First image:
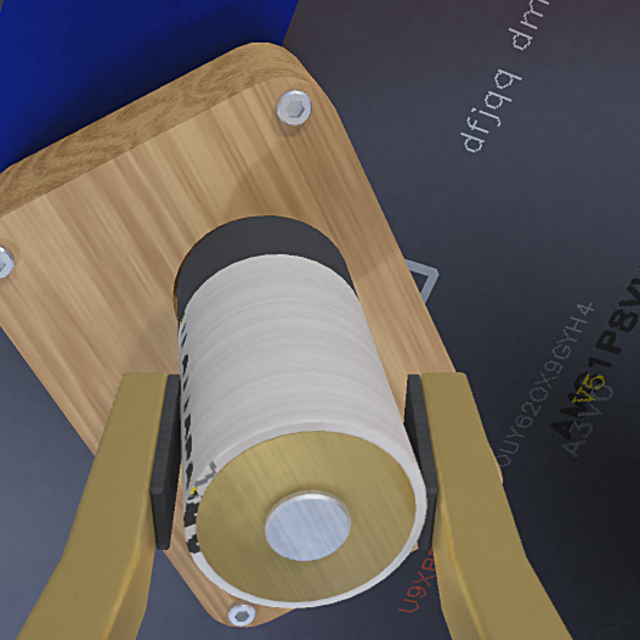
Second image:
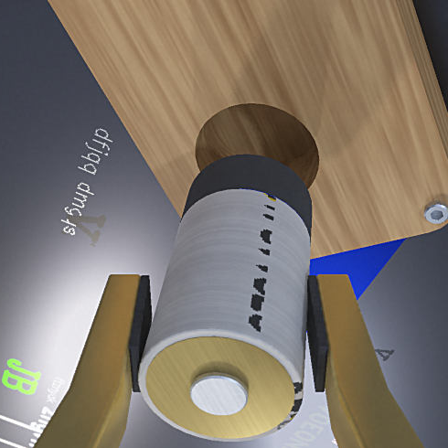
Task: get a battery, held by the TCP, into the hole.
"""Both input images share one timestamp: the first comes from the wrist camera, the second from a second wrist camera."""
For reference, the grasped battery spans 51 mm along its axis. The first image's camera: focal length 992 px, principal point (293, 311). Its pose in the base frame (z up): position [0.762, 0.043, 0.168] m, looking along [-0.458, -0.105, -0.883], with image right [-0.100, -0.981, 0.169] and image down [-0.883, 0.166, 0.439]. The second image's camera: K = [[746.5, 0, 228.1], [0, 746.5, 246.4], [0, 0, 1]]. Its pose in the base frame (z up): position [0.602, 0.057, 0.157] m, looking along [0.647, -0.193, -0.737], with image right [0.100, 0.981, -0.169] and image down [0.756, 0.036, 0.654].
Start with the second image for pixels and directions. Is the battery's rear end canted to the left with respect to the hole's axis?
No
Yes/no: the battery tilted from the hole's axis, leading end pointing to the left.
Yes
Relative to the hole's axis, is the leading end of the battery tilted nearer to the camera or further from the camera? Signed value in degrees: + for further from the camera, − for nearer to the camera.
+4
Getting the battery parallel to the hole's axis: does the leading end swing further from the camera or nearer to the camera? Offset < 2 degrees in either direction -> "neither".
Nearer
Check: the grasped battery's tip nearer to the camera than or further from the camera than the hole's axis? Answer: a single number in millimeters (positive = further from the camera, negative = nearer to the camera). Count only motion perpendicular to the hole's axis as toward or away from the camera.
+4.9
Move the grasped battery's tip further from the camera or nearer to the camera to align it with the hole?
Nearer
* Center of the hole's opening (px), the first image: (256, 294)
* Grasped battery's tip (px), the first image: (264, 294)
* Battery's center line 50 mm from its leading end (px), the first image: (307, 521)
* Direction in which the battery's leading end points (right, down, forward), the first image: [-0.12, -0.49, 0.86]
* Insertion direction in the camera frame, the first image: [-0.17, -0.44, 0.88]
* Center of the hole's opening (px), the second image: (256, 158)
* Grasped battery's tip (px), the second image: (249, 207)
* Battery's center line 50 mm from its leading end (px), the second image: (219, 390)
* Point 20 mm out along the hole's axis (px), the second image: (241, 216)
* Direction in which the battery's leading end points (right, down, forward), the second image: [0.12, -0.61, 0.78]
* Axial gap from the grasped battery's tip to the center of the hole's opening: 10.5 mm
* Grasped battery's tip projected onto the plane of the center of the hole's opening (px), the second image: (256, 177)
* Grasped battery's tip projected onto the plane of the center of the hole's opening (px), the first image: (255, 266)
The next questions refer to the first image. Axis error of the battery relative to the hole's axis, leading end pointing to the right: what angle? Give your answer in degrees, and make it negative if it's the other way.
+4
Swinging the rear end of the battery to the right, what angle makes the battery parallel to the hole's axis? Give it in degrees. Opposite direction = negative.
+4
